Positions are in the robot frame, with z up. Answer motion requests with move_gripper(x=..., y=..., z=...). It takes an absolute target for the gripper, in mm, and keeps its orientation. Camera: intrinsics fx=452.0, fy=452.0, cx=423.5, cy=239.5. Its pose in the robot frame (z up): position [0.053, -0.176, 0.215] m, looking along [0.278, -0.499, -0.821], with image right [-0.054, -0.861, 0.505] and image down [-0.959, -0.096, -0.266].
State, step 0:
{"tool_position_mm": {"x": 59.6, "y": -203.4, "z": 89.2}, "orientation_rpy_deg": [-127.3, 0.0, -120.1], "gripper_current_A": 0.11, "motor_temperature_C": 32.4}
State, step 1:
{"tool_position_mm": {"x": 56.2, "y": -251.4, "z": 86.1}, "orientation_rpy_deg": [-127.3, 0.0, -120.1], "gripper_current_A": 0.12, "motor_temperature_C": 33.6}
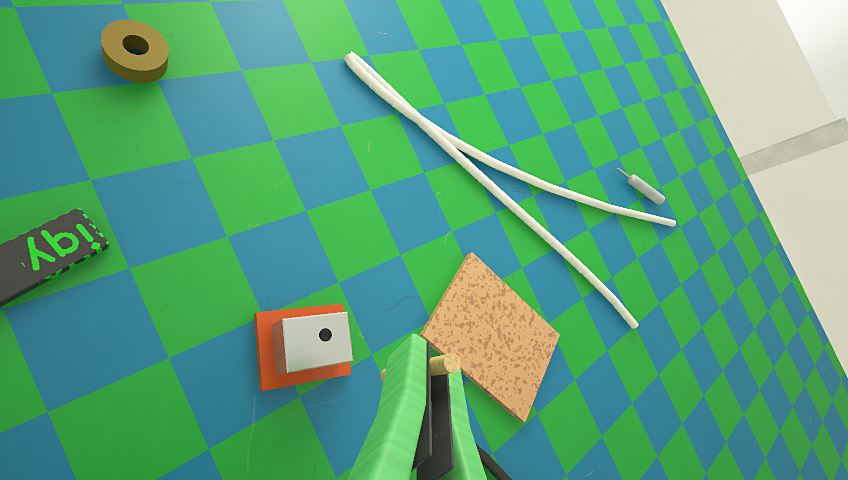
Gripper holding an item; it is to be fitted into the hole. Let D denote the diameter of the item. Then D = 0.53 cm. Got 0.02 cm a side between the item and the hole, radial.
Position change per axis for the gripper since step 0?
{"x": -3.4, "y": -48.0, "z": -3.1}
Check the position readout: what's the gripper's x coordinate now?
56.2
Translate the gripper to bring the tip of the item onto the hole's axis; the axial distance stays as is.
move_gripper(x=74.1, y=-238.0, z=86.1)
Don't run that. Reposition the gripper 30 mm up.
move_gripper(x=56.2, y=-251.4, z=116.1)
